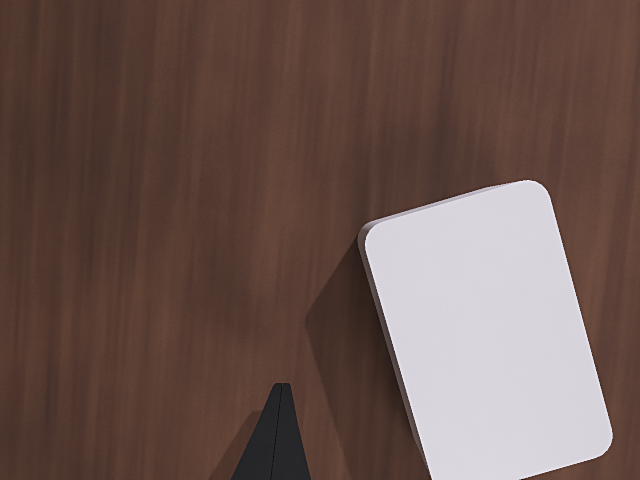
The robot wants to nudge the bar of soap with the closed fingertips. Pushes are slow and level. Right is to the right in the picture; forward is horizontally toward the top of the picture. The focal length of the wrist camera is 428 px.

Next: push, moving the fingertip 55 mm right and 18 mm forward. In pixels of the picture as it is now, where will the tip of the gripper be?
[443, 335]

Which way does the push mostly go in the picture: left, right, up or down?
right

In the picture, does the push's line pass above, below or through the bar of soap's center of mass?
Through it

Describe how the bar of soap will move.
It slides along with almost no turn.
